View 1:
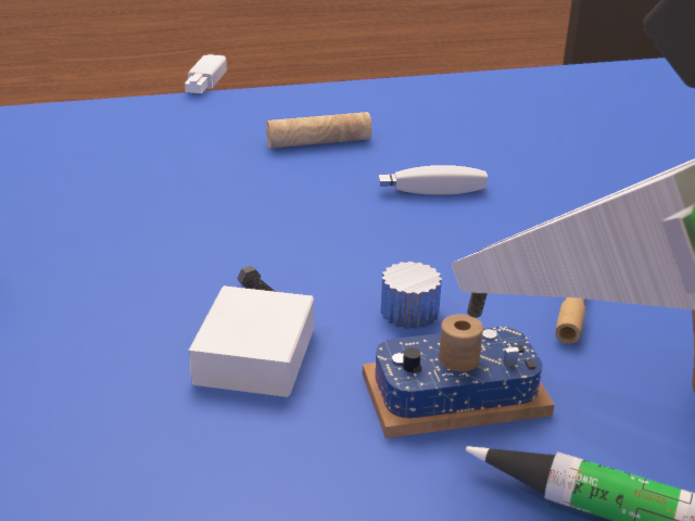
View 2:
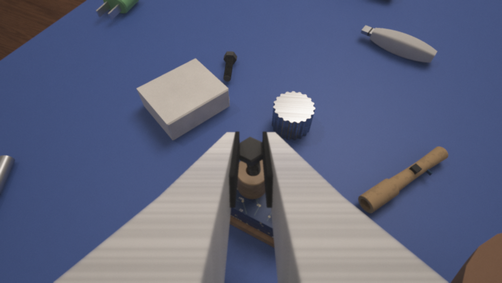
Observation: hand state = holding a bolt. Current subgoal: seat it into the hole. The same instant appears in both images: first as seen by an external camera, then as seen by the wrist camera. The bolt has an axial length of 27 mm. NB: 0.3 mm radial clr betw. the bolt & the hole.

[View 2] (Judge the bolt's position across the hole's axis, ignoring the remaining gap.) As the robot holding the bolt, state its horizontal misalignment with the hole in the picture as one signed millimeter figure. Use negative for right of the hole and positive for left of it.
-1 mm
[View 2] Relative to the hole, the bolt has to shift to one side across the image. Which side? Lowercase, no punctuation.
left
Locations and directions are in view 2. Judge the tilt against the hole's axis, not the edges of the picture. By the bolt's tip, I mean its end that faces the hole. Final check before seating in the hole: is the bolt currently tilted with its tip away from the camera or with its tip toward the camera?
It is tilted with its tip 11.7° away from the camera.
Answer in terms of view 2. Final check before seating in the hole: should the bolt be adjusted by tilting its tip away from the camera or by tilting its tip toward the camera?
It should be adjusted by tilting its tip 11.7° toward the camera.
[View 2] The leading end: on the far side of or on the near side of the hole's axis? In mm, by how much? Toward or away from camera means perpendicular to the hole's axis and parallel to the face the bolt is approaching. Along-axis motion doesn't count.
Near side, 5 mm
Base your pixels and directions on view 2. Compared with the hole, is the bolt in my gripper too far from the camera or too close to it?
It's too close to the camera.
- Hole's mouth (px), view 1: (462, 325)
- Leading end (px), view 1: (474, 312)
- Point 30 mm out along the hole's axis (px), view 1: (468, 260)
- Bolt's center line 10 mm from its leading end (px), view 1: (479, 294)
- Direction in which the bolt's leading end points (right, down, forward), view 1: [-0.10, 0.73, 0.68]
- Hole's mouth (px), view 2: (252, 170)
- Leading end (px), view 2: (254, 170)
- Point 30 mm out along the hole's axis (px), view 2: (252, 134)
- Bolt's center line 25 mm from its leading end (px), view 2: (250, 150)
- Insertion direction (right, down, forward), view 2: [0.00, 0.57, 0.82]
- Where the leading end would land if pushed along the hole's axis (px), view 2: (254, 178)
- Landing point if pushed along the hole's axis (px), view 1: (472, 329)
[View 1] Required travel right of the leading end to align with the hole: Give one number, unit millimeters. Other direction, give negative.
-4
